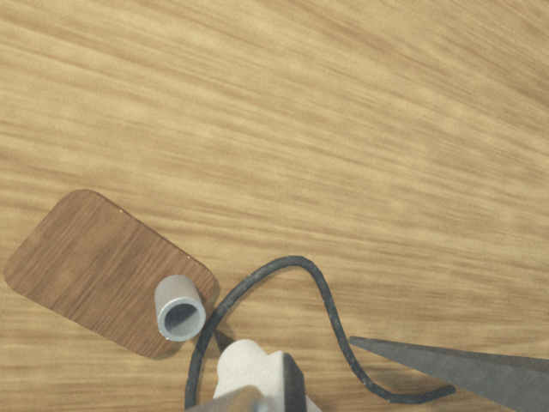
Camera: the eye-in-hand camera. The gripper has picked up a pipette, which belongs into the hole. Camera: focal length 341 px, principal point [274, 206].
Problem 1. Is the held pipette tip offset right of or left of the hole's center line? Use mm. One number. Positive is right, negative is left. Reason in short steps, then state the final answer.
Tip at [214, 330], hole at [182, 319]
Gap along the axis ≈ 16.0 mm
Pushed straight in, it lands at [206, 311]
Its miss has a component of 25.8 px right
Scale that way ≈ 2.54 px/mm
Offset = 25.8 / 2.54 = 10.2 mm
So: +10.2
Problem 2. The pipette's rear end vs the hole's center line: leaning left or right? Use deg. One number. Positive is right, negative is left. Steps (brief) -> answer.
Tip at [214, 330]
20 mm back along its center line: [236, 357]
If it were straight, that would be at [227, 360]
The difference has a component of 9.6 px right
At about 3.19 px/mm, that's 9.6 / 3.19 = 3.0 mm
Its rear end leans asin(3.0 / 20) = 9° that way, so its tip points left
So: +9
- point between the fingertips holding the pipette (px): [283, 411]
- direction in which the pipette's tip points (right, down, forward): [-0.51, -0.14, 0.85]
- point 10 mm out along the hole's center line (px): [185, 331]
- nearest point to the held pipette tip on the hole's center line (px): [187, 339]
